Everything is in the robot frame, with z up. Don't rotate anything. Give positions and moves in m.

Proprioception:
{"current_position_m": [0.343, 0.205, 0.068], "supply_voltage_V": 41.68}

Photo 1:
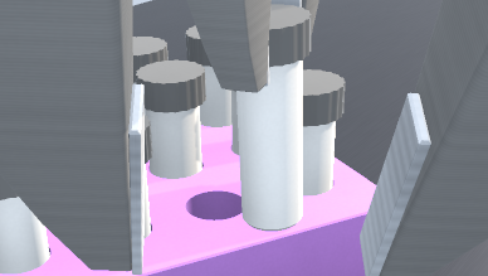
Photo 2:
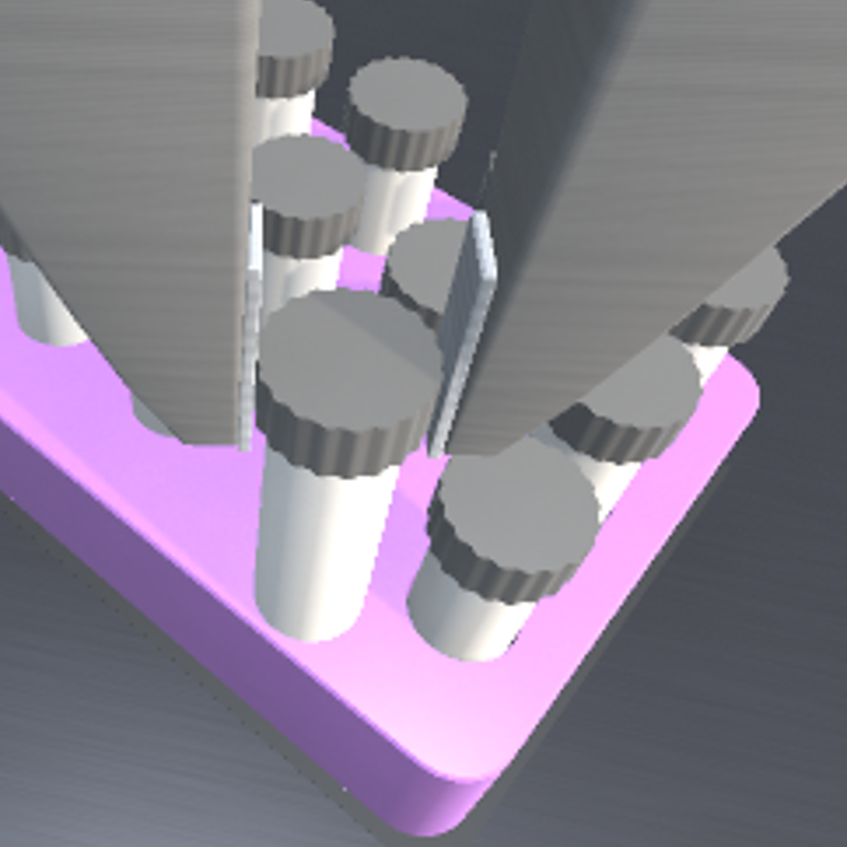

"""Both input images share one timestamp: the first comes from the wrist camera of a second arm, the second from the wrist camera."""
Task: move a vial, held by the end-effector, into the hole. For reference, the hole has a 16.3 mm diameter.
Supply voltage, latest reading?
41.68 V

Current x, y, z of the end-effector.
[0.343, 0.205, 0.068]
